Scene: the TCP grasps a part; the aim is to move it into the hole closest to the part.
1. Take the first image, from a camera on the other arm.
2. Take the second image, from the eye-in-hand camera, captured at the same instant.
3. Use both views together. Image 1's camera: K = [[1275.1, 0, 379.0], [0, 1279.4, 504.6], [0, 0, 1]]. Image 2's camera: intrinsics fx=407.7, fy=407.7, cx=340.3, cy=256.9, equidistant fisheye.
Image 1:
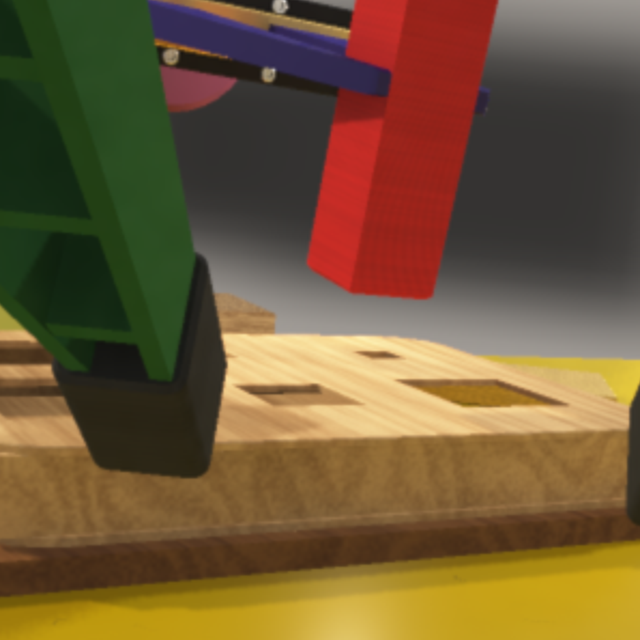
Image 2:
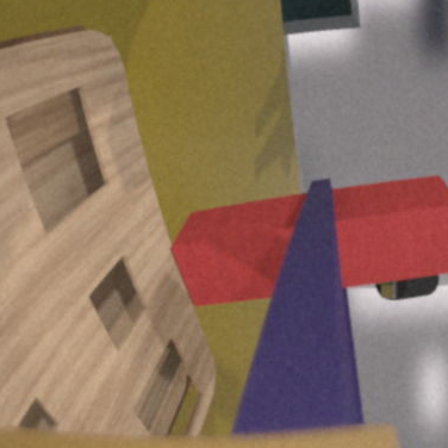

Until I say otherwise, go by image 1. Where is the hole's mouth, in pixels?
(297, 394)
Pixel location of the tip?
(368, 284)
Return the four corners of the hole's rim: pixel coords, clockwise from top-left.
(230, 384), (319, 384), (366, 404), (274, 406)
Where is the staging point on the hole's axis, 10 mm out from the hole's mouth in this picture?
(300, 357)
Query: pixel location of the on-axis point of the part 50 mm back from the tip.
(408, 86)
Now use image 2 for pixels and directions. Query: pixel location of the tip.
(189, 258)
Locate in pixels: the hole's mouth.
(120, 302)
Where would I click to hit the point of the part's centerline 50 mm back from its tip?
(328, 238)
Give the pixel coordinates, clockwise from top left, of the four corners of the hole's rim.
(124, 253), (147, 307), (118, 352), (88, 296)
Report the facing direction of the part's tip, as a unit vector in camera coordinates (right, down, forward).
[-0.99, 0.14, 0.03]
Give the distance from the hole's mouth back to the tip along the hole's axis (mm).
31.0 mm
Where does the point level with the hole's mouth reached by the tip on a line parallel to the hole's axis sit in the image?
(121, 260)
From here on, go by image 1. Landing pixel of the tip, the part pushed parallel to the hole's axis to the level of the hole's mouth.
(357, 402)
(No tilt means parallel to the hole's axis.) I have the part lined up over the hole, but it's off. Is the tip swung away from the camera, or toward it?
Away from the camera.
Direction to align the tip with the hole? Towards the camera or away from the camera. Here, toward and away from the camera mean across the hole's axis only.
Away
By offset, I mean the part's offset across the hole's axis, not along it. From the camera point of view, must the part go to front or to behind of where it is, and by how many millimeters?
To behind, 2.8 mm
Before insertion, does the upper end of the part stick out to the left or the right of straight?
right
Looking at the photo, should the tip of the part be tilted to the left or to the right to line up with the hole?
To the right.
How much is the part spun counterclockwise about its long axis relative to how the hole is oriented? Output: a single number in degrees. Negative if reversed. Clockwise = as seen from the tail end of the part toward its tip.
0.0
